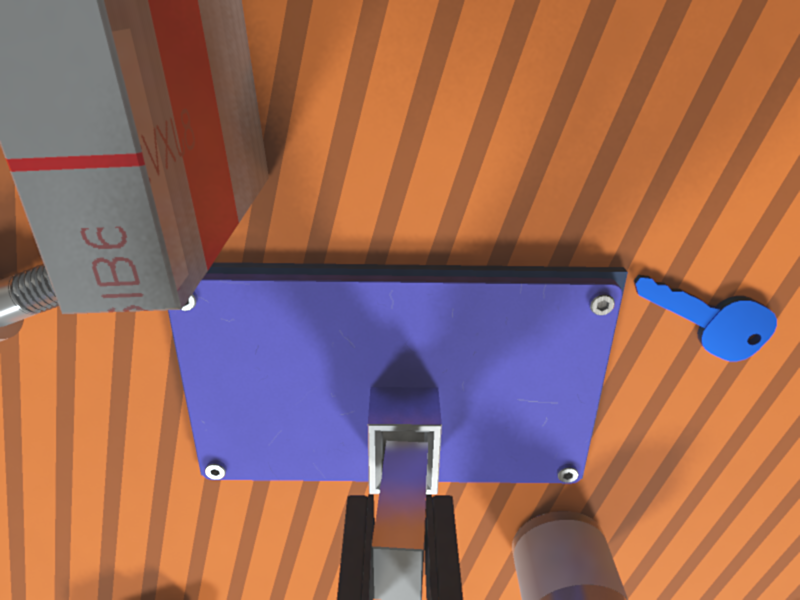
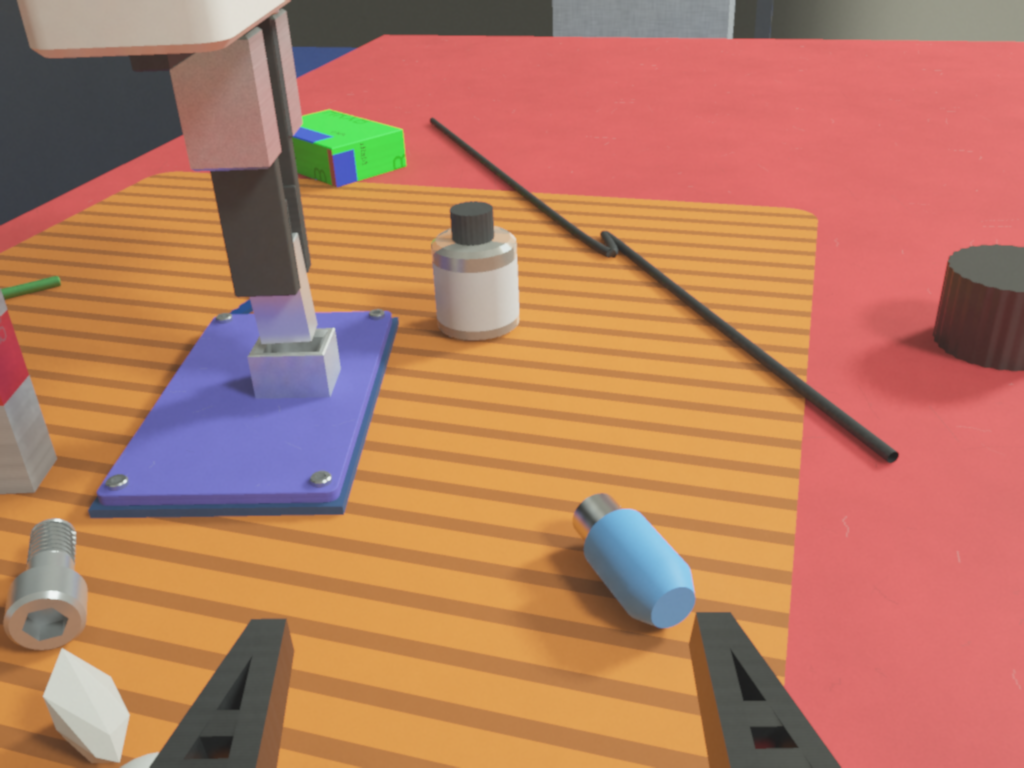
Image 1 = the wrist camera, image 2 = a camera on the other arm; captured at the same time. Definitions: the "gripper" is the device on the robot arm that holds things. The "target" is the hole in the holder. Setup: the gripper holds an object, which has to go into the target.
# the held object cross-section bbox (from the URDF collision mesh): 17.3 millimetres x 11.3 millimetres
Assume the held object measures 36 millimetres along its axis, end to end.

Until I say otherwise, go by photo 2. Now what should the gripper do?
Swing the object's tail end 3.0 degrees to the right and 3.5 degrees away from the viewer, pivoting on its leading end. Move the object 1 mm toward the viewer. Then guide it straight in.
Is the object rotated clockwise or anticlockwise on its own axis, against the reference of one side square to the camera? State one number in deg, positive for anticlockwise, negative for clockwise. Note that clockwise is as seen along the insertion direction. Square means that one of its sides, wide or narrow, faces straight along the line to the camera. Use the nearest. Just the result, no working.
-17.9
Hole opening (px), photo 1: [404, 461]
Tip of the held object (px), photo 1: [407, 465]
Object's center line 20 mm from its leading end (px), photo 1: [402, 521]
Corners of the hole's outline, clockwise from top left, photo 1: [381, 435], [428, 435], [425, 485], [381, 485]
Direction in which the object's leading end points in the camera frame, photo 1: [0.07, -0.45, 0.89]
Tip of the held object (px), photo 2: [290, 334]
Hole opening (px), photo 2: [291, 341]
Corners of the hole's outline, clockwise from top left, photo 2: [269, 333], [322, 332], [314, 349], [260, 350]
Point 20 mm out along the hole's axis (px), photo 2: [282, 288]
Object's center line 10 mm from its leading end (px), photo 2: [284, 309]
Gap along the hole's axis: 2 mm
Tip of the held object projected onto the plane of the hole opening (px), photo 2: [291, 340]
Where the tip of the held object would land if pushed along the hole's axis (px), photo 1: [407, 459]
